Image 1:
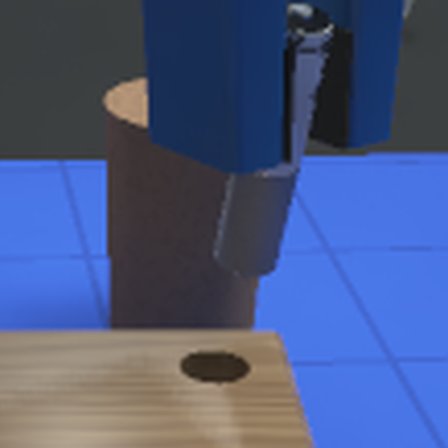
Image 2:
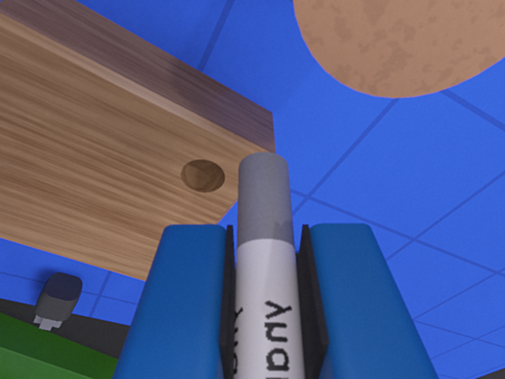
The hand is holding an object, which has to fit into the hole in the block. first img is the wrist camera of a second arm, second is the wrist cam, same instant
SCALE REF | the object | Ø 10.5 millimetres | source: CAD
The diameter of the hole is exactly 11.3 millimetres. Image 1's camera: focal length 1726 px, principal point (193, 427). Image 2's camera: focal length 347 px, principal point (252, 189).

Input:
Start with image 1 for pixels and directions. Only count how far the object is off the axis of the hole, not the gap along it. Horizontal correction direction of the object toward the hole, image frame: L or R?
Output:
L
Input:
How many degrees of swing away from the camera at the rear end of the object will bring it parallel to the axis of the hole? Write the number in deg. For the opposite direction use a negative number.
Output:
9
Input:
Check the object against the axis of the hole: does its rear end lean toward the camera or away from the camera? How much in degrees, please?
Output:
Toward, 9°
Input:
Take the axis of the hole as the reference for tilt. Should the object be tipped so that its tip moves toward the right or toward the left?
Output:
Its tip should move toward the right.
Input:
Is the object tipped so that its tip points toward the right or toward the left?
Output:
Its tip points toward the left.
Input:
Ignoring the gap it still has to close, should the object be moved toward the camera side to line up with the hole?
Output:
Yes
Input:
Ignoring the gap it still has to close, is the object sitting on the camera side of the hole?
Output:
No
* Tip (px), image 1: (245, 260)
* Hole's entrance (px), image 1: (214, 366)
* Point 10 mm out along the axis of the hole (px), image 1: (218, 309)
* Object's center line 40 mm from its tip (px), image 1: (294, 40)
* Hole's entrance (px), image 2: (203, 176)
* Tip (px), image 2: (263, 166)
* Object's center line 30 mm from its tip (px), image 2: (267, 313)
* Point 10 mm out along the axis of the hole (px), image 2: (198, 204)
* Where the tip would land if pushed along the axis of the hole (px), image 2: (262, 138)
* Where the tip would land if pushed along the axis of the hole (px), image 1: (241, 317)
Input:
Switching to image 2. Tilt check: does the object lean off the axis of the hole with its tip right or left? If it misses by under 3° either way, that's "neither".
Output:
neither
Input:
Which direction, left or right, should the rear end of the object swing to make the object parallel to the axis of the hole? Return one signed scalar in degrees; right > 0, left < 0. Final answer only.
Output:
-1
